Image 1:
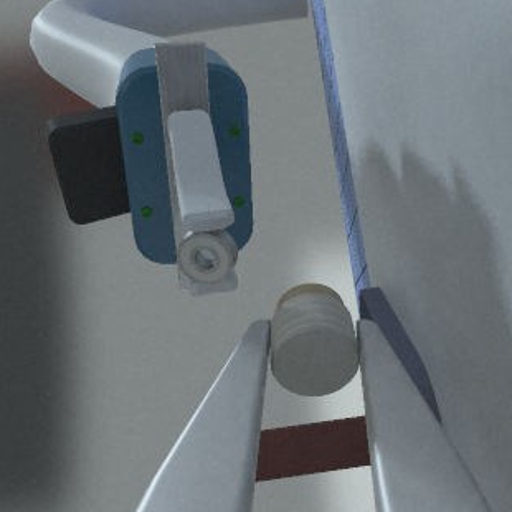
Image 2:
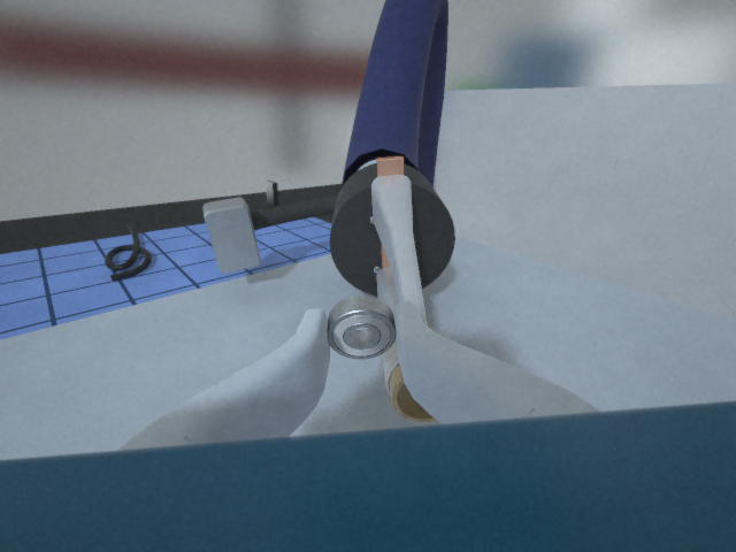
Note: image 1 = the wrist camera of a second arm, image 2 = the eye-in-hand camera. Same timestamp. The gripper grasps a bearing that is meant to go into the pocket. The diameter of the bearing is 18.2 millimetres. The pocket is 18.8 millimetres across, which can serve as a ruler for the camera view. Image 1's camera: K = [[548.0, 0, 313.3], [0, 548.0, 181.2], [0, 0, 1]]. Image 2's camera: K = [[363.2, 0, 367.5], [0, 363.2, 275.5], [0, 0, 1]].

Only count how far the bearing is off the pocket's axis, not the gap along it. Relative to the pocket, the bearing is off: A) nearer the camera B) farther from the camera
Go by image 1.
A

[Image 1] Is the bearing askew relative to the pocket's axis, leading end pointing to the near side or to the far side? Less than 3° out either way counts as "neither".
neither

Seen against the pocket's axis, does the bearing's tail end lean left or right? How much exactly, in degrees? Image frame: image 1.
Right, 12°

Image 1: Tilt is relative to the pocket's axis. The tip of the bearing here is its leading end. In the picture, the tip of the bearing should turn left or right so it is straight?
right
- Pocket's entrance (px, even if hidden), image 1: (310, 312)
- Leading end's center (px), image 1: (204, 259)
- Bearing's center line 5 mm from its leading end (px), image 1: (209, 251)
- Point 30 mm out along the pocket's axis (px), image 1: (304, 263)
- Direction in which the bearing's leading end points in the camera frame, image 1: [-0.13, 0.36, -0.92]
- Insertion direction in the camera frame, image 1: [0.07, 0.38, -0.92]
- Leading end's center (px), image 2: (361, 321)
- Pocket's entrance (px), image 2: (426, 397)
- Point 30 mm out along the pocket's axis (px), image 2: (446, 485)
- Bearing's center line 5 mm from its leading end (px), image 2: (361, 334)
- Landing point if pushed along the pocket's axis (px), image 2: (361, 314)
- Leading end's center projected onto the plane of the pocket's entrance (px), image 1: (203, 266)

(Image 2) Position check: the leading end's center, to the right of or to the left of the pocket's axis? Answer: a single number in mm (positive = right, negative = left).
-16

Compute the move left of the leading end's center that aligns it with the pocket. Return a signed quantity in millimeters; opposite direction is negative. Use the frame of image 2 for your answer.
-16
